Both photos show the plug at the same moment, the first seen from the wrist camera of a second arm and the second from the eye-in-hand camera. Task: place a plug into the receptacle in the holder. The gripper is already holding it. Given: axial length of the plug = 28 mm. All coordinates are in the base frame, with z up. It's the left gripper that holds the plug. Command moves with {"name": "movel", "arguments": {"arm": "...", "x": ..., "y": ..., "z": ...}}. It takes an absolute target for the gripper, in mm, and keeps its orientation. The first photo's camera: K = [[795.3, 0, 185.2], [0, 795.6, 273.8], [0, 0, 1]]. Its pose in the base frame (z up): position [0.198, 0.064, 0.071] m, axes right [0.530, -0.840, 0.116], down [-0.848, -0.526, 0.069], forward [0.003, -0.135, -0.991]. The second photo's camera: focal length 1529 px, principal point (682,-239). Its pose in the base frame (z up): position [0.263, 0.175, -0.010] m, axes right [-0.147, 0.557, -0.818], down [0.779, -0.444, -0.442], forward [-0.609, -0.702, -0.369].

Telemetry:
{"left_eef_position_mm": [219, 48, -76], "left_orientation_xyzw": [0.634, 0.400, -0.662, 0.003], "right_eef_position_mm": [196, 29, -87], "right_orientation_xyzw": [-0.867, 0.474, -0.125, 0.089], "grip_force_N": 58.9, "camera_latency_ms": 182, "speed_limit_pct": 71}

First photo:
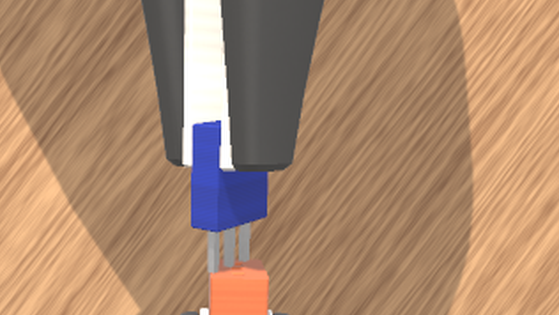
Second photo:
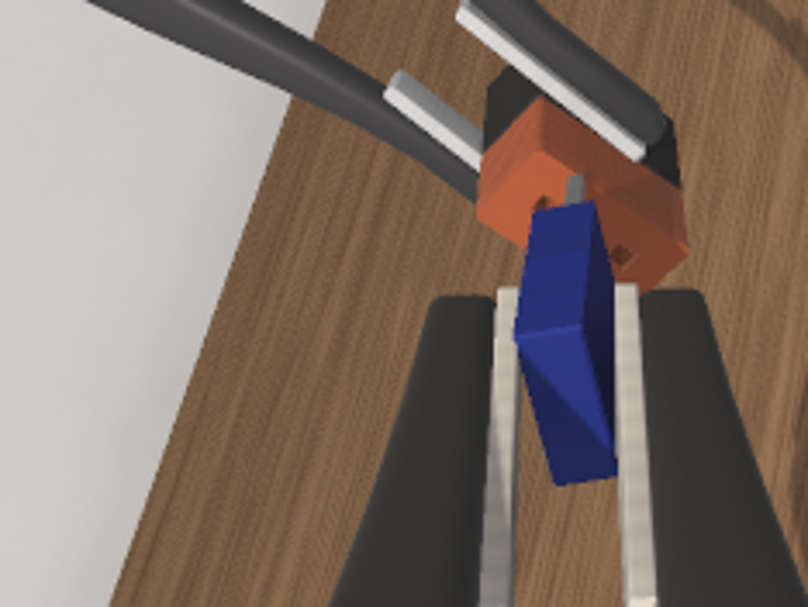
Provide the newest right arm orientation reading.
[-0.867, 0.474, -0.125, 0.089]
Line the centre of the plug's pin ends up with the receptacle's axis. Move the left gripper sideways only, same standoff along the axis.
{"name": "movel", "arguments": {"arm": "left", "x": 220, "y": 47, "z": -77}}
